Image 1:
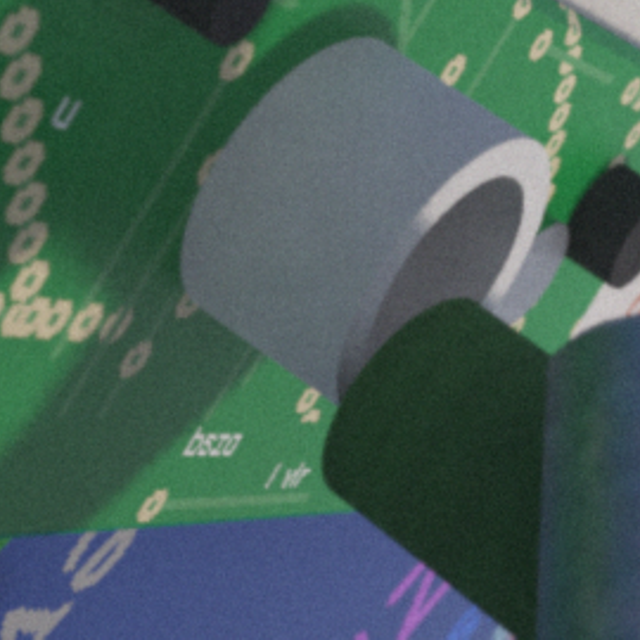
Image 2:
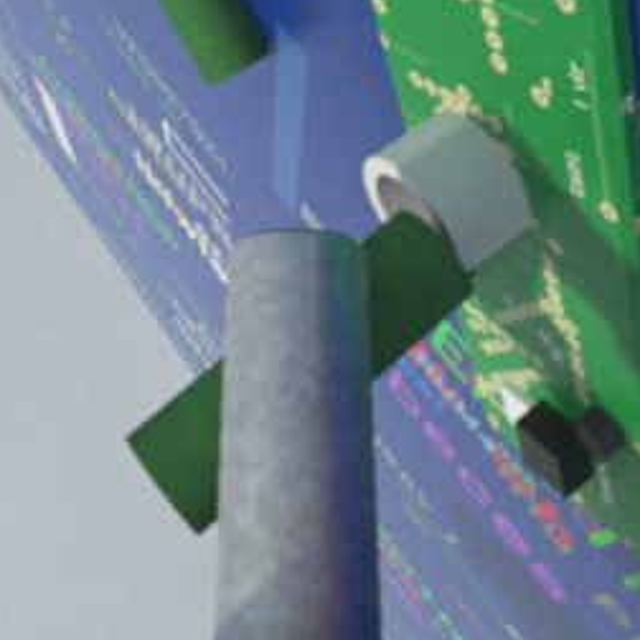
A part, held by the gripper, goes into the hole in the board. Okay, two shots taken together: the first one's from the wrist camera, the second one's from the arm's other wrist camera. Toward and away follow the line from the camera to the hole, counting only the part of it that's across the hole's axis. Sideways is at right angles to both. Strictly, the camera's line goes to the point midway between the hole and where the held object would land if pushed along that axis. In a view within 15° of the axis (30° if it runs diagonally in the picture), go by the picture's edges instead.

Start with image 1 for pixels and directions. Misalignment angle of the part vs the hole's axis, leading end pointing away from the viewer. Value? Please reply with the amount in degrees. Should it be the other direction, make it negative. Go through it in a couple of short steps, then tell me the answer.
If it were straight, the part would be seen about 70° from end-on
It's seen about 64° from end-on
Its back end leans 70 - 64 = 6° toward the viewer, so its leading end points away from the viewer
Final answer: 6
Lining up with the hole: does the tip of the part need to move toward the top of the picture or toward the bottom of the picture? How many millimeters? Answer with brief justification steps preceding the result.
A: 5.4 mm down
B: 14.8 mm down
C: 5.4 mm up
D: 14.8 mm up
Leading end at (407, 397), hole at (448, 279)
Gap along the axis ≈ 1.3 mm
Pushed straight in, it lands at (385, 381)
Its miss has a component of 119.7 px toward the bottom of the picture
Scale that way ≈ 22.14 px/mm
Offset = 119.7 / 22.14 = 5.4 mm
Final answer: C
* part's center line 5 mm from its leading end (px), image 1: (487, 458)
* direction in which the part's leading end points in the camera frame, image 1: [-0.78, -0.48, 0.40]
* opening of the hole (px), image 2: (410, 220)
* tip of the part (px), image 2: (434, 252)
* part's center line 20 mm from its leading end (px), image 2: (274, 390)
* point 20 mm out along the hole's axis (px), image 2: (248, 335)
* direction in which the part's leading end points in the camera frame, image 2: [0.76, -0.59, 0.27]
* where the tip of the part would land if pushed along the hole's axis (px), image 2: (444, 245)
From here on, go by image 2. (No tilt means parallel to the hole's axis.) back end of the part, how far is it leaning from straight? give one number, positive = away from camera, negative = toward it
+4°
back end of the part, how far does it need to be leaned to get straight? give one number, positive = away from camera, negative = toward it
-4°
